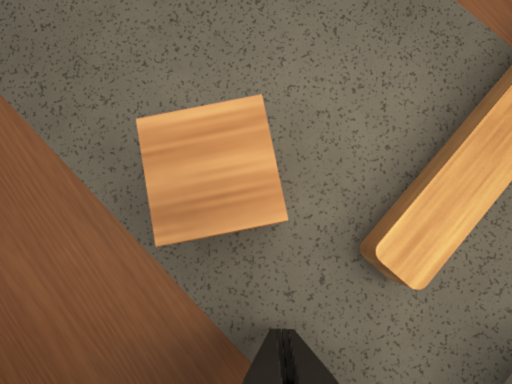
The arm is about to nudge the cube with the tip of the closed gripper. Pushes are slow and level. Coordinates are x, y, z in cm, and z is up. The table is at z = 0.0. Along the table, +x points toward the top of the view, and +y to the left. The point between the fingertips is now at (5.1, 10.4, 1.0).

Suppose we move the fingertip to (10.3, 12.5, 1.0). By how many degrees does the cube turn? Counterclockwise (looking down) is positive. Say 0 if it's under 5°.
0

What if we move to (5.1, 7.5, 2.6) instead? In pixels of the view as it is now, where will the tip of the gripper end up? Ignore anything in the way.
(357, 347)
